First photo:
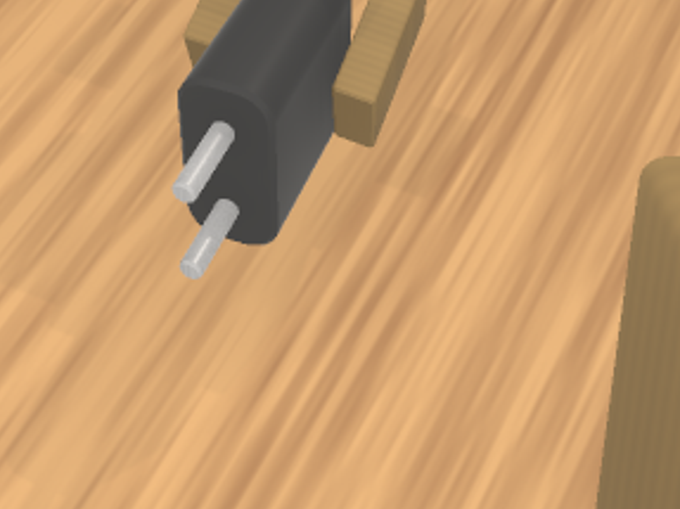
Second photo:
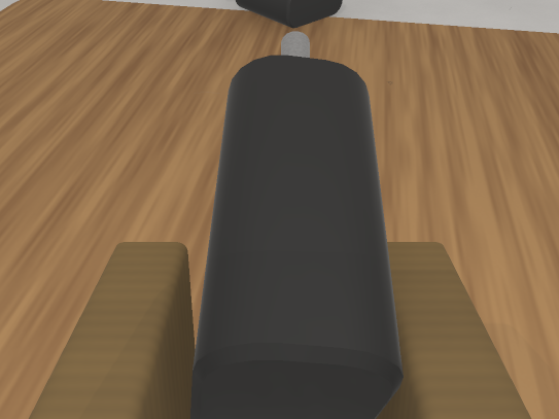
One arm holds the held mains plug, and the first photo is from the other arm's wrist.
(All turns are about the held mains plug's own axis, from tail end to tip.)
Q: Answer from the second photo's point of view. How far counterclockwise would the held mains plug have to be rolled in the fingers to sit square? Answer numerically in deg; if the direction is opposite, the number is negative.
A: 8
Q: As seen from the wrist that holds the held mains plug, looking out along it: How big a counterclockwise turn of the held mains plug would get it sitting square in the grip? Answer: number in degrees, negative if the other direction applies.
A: 8
